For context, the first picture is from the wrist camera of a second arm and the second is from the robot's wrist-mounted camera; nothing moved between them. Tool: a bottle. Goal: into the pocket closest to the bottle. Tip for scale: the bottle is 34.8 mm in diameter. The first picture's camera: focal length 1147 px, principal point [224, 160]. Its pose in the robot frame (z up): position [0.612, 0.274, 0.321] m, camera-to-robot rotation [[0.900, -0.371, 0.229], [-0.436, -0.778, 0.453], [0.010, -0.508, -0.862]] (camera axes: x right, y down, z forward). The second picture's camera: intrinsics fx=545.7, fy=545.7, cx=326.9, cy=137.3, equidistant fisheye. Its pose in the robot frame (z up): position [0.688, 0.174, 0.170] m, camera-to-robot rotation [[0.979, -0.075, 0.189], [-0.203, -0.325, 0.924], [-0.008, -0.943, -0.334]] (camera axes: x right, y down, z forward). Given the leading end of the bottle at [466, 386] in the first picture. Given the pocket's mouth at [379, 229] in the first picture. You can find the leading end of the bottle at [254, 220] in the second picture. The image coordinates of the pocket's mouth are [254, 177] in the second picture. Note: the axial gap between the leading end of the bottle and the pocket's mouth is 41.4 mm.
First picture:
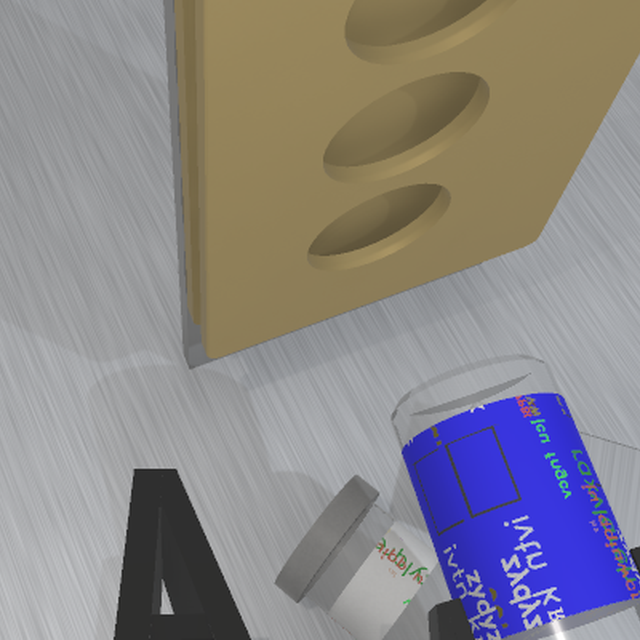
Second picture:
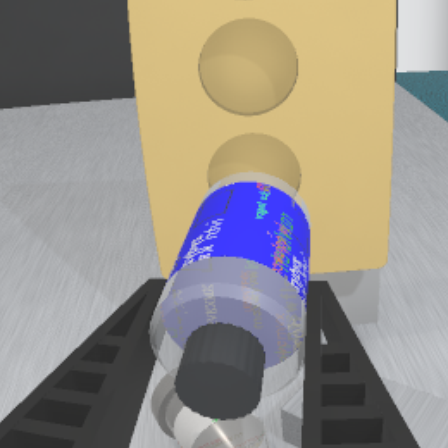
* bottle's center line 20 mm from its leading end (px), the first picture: [502, 478]
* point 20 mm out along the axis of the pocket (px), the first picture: [417, 304]
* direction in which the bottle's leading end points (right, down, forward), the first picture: [-0.25, -0.84, 0.49]
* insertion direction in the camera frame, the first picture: [-0.36, -0.81, 0.47]
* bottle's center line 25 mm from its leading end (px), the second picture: [244, 264]
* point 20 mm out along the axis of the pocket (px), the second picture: [254, 200]
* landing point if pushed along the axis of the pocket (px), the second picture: [254, 169]
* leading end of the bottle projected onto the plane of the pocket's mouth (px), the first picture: [382, 221]
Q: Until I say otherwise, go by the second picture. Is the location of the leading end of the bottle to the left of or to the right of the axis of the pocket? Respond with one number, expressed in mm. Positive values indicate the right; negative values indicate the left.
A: 0.2
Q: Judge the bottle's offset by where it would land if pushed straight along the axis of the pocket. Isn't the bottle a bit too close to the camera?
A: Yes
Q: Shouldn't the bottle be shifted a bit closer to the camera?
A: No
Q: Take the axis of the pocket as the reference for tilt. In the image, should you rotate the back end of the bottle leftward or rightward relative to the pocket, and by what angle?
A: Rightward, 6°
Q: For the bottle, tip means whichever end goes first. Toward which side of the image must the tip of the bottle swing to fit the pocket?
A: Left
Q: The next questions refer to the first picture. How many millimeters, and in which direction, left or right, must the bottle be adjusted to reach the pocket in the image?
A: 1.4 mm, left
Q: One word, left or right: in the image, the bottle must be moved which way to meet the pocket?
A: left
